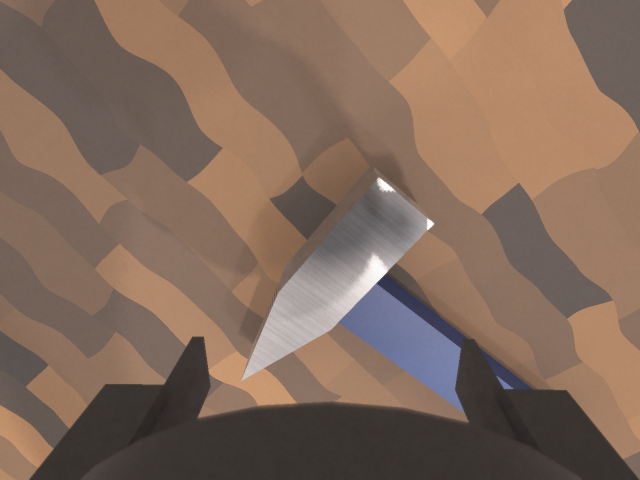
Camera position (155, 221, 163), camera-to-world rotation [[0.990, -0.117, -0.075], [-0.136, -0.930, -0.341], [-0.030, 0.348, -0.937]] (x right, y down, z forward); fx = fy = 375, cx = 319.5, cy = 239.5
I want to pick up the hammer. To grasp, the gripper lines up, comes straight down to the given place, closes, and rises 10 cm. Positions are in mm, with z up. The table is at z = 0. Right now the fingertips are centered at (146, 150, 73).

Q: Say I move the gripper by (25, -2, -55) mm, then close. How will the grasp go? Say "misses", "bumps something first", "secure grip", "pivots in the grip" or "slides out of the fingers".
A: bumps something first

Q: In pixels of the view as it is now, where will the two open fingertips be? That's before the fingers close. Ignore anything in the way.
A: (305, 276) and (477, 277)

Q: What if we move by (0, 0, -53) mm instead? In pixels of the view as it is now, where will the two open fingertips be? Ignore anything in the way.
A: (246, 280) and (418, 281)

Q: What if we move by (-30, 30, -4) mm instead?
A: (86, 274) and (341, 275)

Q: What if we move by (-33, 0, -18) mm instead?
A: (131, 335) and (341, 337)

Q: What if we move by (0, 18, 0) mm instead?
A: (193, 307) and (456, 309)

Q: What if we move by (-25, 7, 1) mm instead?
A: (117, 350) and (367, 353)

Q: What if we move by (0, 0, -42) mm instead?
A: (240, 292) and (424, 293)

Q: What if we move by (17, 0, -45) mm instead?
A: (282, 284) and (465, 285)
